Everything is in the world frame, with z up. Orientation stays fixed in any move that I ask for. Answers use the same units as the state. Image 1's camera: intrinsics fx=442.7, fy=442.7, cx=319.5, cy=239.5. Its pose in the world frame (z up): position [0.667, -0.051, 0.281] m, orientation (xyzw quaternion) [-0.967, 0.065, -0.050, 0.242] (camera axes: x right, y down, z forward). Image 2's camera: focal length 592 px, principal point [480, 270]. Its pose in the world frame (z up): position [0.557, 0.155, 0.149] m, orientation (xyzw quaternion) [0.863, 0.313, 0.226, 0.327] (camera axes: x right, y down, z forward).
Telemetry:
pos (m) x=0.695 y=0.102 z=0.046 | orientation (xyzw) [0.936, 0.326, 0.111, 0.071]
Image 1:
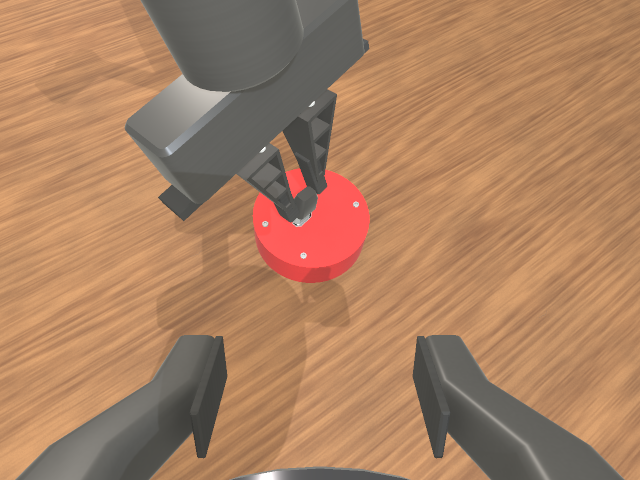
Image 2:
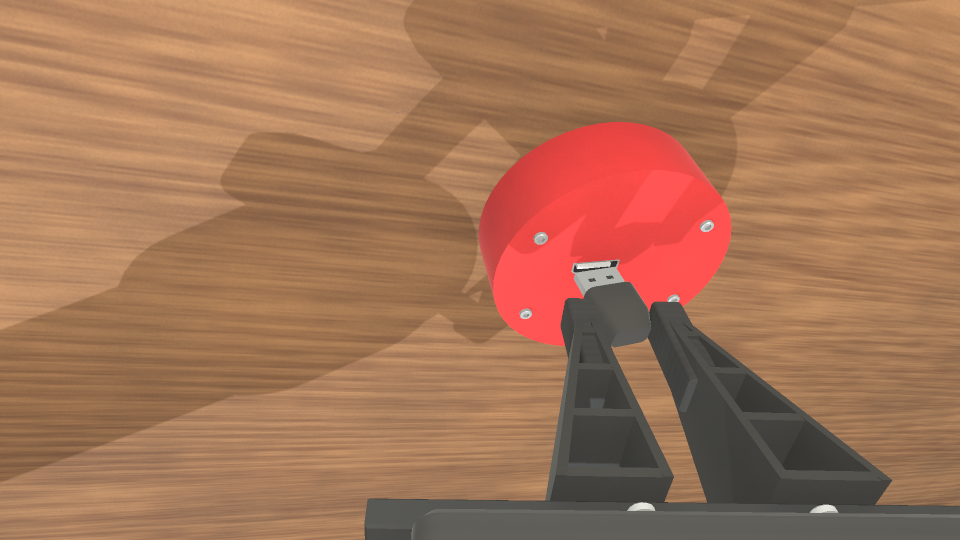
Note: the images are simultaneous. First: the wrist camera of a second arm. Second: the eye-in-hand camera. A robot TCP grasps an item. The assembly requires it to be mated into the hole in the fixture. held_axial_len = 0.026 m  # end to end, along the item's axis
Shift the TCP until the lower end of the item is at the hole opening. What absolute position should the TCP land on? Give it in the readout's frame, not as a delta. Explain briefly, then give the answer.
Now at x=0.695 y=0.102 z=0.046
Move by x=0.001 y=0.001 z=-0.003
x: 0.695 + 0.001 = 0.696
y: 0.102 + 0.001 = 0.103
z: 0.046 - 0.003 = 0.043
Final answer: x=0.696 y=0.103 z=0.043
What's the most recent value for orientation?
[0.936, 0.326, 0.111, 0.071]
